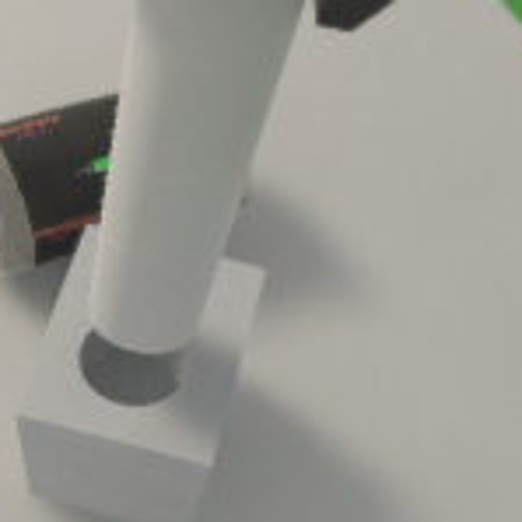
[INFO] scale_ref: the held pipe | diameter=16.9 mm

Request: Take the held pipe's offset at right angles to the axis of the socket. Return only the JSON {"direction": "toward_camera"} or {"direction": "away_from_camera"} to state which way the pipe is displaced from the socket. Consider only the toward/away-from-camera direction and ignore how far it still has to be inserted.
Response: {"direction": "away_from_camera"}
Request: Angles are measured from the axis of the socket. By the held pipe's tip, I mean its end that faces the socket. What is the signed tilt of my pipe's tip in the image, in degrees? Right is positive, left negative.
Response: -3.7°
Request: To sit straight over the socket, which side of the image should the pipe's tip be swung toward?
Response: Right
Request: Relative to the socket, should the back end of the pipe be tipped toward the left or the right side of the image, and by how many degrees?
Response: Toward the left side, 3.7 degrees
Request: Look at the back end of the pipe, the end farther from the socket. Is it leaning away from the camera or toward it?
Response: Away
